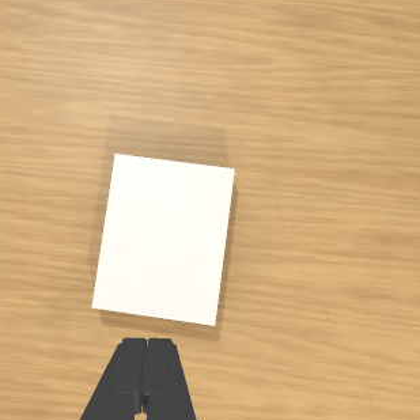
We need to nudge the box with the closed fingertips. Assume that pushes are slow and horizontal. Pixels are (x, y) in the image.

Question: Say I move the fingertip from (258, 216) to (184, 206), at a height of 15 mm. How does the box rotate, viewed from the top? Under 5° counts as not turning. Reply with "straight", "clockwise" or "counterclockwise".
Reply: counterclockwise

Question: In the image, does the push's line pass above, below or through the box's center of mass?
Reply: Above it

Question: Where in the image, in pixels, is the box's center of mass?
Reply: (164, 238)
